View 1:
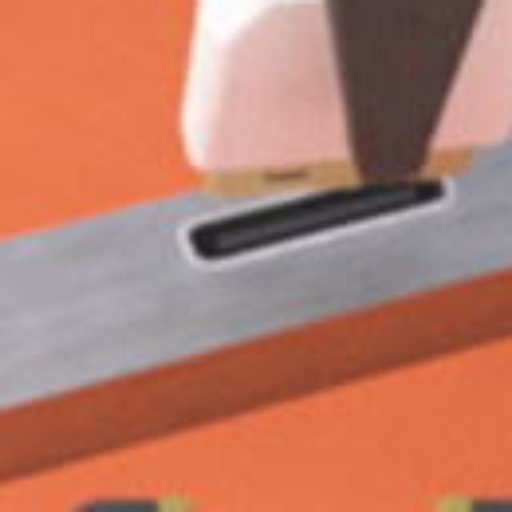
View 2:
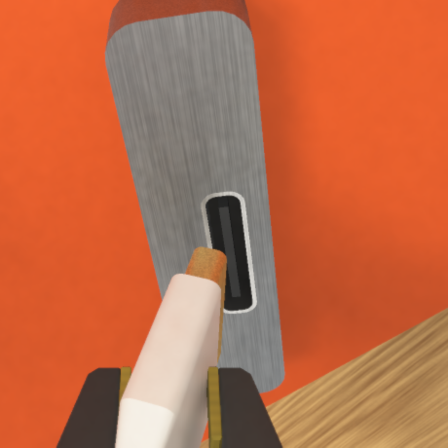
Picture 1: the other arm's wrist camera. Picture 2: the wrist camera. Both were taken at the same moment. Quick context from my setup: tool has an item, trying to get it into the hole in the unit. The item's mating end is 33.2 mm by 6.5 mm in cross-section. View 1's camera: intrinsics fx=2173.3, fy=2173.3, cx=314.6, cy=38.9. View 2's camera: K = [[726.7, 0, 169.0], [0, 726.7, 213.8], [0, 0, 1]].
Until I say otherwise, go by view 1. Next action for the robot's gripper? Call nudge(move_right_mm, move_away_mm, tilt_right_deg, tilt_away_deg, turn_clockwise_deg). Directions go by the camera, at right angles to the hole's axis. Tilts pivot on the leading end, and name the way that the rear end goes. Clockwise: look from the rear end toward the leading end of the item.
nudge(-2.1, 4.9, -7, 16, -9)
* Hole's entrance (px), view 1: (318, 213)
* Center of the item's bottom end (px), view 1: (336, 165)
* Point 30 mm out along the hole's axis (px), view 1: (320, 30)
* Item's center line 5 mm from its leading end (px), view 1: (342, 144)
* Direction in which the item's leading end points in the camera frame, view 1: [-0.13, 0.54, 0.83]
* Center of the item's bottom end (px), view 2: (208, 304)
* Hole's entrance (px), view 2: (230, 256)
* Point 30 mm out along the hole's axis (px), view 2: (241, 368)
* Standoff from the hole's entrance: 13.1 mm
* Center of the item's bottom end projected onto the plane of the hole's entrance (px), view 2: (205, 260)
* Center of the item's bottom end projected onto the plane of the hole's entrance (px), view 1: (334, 241)
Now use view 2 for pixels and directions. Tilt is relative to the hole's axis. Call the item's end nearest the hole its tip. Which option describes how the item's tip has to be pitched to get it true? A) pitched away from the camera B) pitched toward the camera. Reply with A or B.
A
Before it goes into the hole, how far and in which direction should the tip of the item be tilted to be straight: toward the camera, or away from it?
2° away from the camera
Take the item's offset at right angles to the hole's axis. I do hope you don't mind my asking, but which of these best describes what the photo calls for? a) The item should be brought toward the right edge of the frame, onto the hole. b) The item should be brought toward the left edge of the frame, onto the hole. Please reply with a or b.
a
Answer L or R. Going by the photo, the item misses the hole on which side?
L
